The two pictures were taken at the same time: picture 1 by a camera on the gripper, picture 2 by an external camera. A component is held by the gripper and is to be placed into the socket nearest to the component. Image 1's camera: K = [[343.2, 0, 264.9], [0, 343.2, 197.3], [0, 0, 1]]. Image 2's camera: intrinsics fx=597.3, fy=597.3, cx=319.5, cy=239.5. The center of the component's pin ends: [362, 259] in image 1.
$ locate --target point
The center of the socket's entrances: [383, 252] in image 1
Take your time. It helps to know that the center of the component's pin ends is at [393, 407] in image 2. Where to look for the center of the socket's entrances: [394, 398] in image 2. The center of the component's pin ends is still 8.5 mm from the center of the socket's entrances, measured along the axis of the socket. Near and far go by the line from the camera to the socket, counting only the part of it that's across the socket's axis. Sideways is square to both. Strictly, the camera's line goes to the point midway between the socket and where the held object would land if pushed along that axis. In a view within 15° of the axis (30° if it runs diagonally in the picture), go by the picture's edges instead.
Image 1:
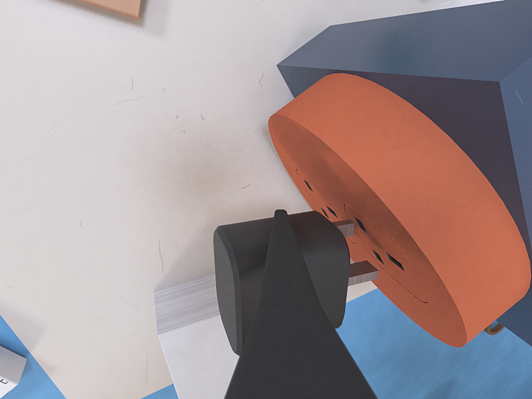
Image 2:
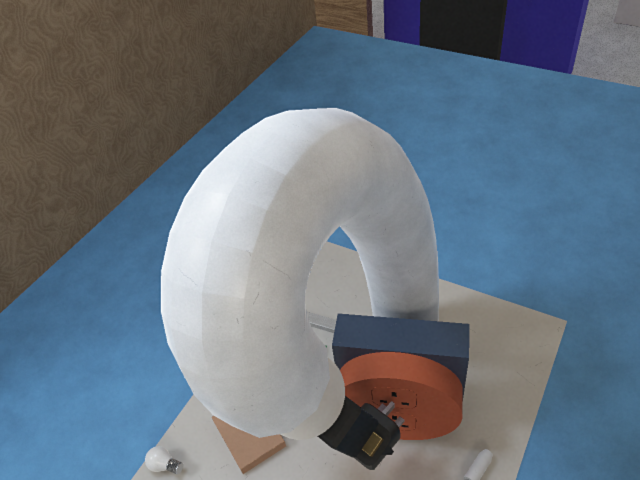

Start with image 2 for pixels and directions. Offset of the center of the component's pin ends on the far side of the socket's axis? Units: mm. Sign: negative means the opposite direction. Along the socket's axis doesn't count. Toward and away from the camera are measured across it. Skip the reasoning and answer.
4

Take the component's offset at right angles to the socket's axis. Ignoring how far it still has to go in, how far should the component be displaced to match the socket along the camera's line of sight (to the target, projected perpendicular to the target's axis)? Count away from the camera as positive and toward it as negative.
-4 mm

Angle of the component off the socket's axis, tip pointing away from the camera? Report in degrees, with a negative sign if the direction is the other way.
-1

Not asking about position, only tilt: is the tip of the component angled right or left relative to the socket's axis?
Right
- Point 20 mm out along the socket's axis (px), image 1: [346, 281]
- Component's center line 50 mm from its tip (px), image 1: [251, 284]
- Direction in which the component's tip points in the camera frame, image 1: [0.94, -0.13, 0.32]
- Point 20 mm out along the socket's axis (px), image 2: [392, 416]
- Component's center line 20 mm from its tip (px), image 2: [381, 421]
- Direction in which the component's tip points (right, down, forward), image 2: [0.67, -0.58, 0.47]
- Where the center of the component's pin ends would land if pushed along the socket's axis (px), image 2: [394, 399]
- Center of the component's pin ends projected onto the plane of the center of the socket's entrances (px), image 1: [377, 247]
